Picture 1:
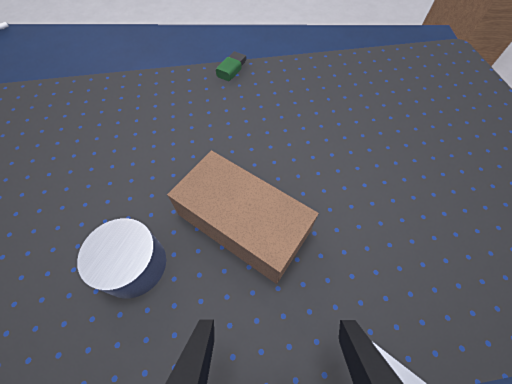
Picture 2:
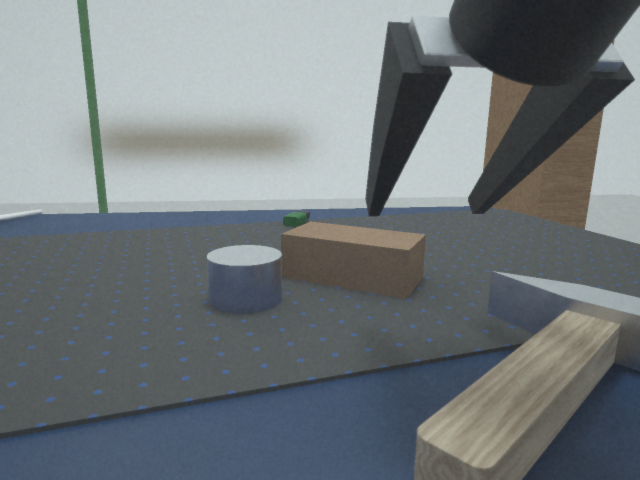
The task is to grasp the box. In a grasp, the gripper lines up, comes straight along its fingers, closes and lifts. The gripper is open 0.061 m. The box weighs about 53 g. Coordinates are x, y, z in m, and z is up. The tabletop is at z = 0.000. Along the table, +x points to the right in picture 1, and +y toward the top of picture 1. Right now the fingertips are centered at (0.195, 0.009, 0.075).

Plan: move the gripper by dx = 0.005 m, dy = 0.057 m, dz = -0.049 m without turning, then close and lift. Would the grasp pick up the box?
No.

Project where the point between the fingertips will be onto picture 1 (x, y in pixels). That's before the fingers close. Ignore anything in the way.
(275, 248)
